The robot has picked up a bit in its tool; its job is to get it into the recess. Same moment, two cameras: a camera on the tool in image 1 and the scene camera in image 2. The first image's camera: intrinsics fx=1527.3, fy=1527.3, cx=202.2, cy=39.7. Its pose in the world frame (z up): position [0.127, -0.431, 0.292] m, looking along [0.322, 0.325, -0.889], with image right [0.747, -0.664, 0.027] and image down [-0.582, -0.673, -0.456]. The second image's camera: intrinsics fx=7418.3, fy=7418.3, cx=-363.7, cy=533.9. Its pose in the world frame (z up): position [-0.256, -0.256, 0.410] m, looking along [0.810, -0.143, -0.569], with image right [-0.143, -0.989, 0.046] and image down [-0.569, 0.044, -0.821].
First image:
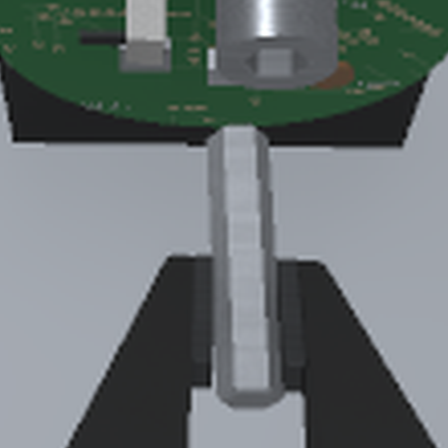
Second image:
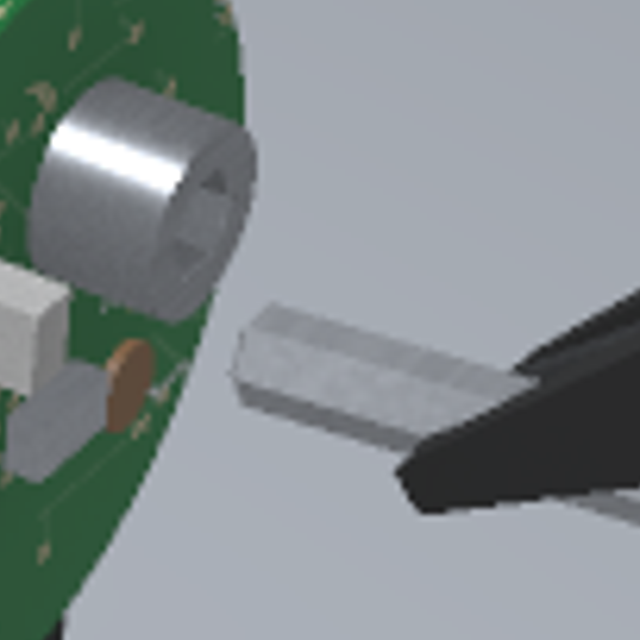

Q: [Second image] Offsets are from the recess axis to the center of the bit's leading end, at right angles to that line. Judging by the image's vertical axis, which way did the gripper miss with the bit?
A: Down
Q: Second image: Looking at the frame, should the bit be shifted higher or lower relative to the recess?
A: Higher
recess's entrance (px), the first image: (276, 63)
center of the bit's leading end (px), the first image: (237, 136)
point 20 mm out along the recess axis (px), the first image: (279, 213)
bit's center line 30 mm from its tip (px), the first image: (249, 363)
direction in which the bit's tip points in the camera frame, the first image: [-0.03, -0.86, 0.51]
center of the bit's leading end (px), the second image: (251, 352)
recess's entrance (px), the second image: (203, 223)
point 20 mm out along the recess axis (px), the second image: (442, 314)
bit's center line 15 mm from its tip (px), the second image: (435, 407)
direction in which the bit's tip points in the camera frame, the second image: [-0.85, -0.28, 0.44]
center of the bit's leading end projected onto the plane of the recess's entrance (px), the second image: (164, 319)
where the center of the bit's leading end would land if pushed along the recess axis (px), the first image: (236, 83)
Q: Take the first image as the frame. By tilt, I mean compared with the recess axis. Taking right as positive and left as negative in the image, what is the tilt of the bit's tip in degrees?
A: -2°
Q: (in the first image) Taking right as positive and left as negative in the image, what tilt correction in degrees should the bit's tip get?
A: 2°
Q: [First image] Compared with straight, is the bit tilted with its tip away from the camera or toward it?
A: It's tilted with its tip away from the camera.
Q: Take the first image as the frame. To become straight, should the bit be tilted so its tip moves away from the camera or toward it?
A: It should be tilted so its tip moves toward the camera.
